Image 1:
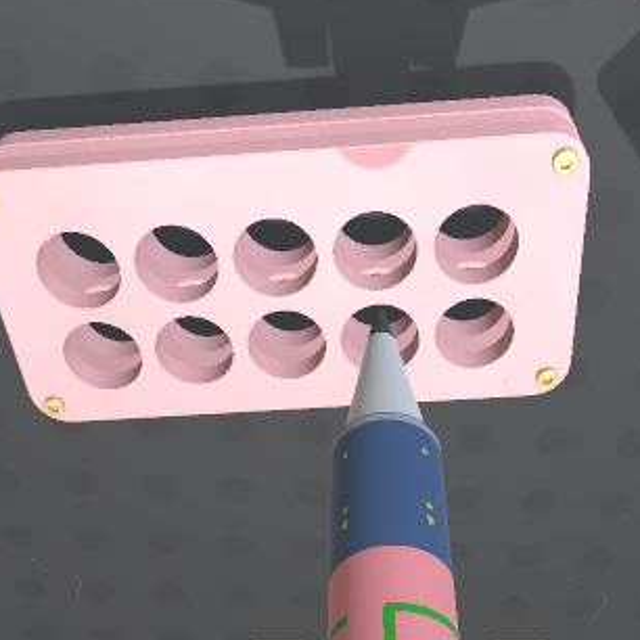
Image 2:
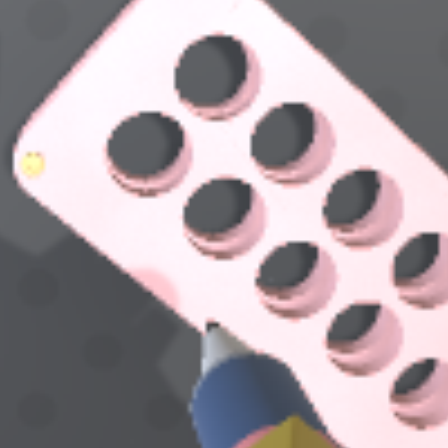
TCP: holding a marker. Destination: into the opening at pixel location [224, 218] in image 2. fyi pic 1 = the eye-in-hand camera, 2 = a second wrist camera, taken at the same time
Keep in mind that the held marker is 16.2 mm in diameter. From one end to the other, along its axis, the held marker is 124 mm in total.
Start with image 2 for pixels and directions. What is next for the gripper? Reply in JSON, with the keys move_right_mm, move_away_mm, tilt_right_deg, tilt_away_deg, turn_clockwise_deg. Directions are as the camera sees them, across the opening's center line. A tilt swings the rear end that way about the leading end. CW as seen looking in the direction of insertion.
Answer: {"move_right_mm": 9.9, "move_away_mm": -4.5, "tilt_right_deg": -2, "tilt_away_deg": 1, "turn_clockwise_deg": 0}

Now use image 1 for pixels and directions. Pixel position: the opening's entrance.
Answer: (375, 252)

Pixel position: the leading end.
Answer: (380, 313)

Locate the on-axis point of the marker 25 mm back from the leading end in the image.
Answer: (383, 401)

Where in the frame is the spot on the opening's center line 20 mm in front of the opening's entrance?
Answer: (377, 299)

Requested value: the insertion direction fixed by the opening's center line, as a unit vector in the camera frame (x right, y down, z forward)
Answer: [0.00, -0.70, 0.71]

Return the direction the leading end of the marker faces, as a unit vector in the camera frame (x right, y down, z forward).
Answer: [0.00, -0.73, 0.68]

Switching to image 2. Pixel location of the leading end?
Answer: (210, 323)

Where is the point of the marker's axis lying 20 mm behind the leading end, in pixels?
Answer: (227, 361)

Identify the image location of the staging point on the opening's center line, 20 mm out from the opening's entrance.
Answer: (236, 243)

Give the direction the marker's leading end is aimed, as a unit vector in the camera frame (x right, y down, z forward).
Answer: [-0.19, -0.37, 0.91]

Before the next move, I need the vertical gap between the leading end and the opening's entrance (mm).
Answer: 44.1

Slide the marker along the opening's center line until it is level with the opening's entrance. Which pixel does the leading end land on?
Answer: (189, 254)

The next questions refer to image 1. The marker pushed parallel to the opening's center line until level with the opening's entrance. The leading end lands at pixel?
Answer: (375, 202)

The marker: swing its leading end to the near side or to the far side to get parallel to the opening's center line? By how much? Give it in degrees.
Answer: 3° to the far side

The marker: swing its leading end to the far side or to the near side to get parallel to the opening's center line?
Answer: Far side

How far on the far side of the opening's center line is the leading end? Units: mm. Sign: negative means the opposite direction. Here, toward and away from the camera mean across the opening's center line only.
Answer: -10.9

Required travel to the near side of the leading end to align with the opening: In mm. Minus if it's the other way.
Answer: -10.9
